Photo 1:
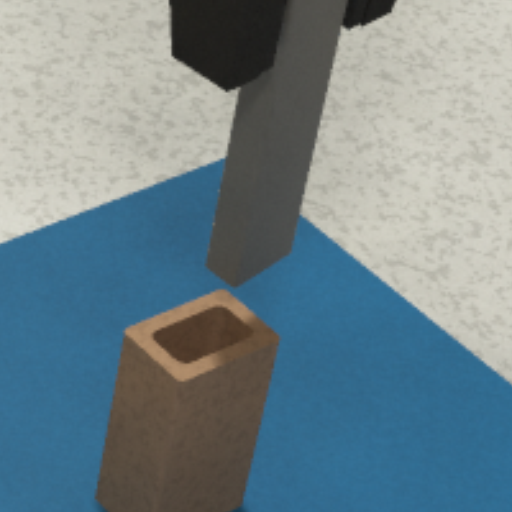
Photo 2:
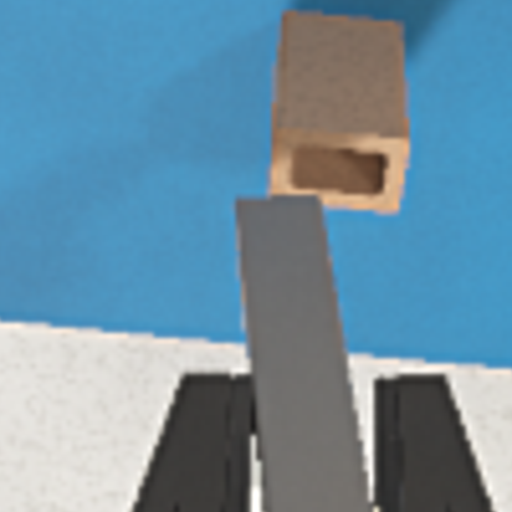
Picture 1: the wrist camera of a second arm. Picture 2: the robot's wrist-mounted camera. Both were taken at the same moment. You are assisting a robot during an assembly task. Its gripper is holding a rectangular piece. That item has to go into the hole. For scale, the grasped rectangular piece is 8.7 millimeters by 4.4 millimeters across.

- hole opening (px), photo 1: (202, 334)
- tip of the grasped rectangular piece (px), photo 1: (248, 258)
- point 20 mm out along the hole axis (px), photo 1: (234, 175)
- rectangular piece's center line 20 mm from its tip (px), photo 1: (279, 109)
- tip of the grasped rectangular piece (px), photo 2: (277, 214)
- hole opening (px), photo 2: (338, 170)
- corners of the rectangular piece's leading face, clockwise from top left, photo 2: (233, 197), (321, 193), (321, 230), (234, 234)
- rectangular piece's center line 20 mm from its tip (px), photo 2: (293, 333)
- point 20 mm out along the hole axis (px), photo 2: (340, 293)
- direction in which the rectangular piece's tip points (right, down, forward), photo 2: [-0.08, -0.55, 0.83]
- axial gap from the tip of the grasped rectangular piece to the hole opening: 6.5 mm
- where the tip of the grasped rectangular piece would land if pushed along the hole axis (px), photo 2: (279, 176)
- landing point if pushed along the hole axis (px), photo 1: (237, 307)
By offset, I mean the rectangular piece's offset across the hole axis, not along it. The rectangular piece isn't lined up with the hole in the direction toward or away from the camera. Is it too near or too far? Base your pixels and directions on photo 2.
Too far
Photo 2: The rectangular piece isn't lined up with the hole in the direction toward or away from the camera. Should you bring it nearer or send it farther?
Nearer
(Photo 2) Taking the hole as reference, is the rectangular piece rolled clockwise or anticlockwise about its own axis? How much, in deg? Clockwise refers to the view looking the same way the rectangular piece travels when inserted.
7 degrees anticlockwise
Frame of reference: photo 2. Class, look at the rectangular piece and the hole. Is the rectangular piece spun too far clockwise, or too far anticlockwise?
anticlockwise
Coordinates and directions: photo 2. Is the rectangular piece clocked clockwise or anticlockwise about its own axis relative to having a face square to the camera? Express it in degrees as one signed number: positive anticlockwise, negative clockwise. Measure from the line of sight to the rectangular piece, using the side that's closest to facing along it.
-6
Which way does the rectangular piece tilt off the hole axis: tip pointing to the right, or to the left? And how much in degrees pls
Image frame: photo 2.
5 degrees left
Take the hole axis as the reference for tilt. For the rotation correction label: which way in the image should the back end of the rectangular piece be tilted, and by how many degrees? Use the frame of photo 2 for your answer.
Left, 5°
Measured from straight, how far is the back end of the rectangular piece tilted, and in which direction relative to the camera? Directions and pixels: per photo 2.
4°, toward the camera
